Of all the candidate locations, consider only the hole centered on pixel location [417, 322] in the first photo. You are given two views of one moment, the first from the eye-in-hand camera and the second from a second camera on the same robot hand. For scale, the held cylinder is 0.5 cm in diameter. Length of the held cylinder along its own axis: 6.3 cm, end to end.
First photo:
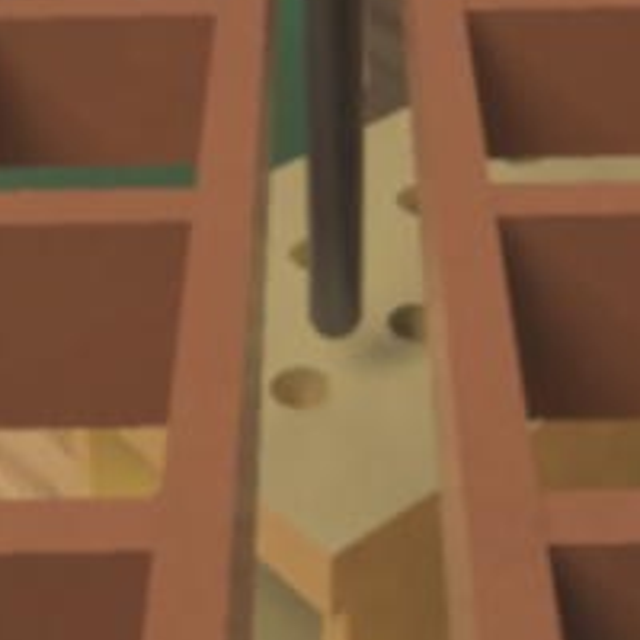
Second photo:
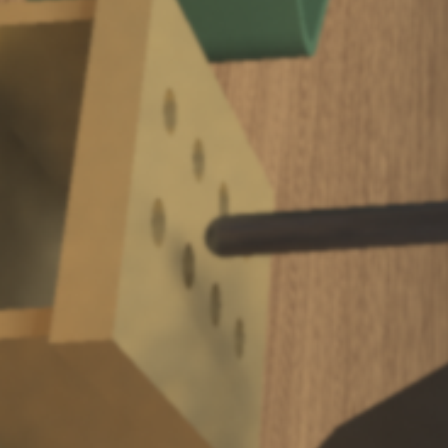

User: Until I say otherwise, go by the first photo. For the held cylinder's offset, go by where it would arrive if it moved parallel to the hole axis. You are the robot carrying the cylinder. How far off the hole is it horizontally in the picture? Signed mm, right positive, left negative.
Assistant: -7 mm

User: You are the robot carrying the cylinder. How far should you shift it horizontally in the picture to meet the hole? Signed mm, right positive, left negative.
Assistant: +7 mm

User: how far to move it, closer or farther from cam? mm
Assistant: farther, 8 mm

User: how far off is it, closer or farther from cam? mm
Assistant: closer, 8 mm
